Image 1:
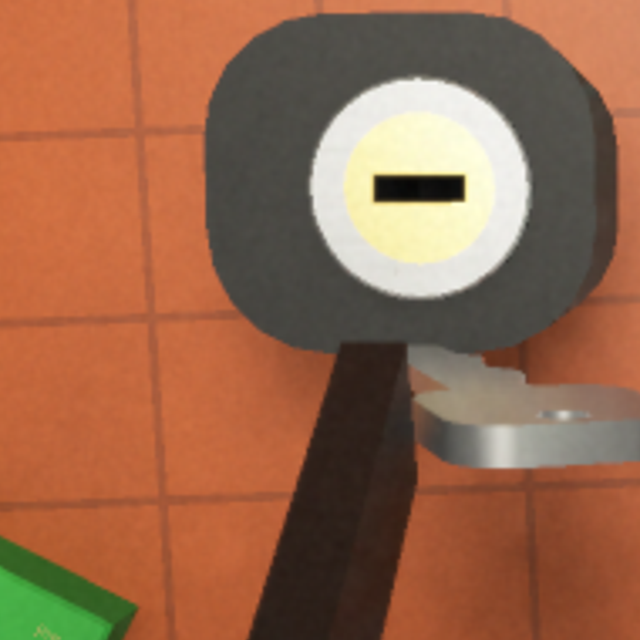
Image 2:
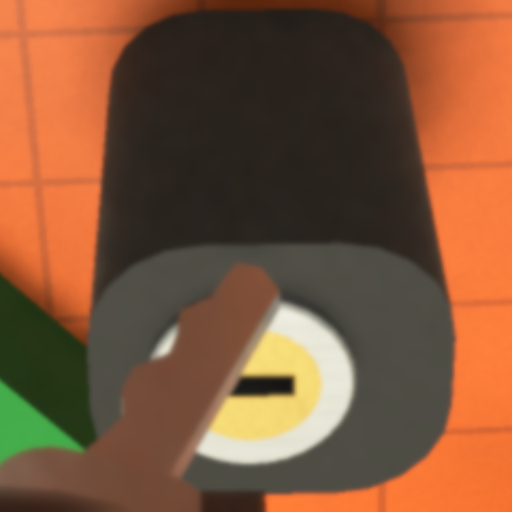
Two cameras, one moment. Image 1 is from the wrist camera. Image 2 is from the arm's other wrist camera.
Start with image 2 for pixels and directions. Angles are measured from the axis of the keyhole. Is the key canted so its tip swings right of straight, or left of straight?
Right
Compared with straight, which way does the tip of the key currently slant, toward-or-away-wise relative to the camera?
Away from the camera
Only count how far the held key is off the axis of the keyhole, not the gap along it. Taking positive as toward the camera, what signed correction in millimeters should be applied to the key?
-15.8 mm
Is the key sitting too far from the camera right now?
No
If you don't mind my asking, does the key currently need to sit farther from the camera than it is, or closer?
farther
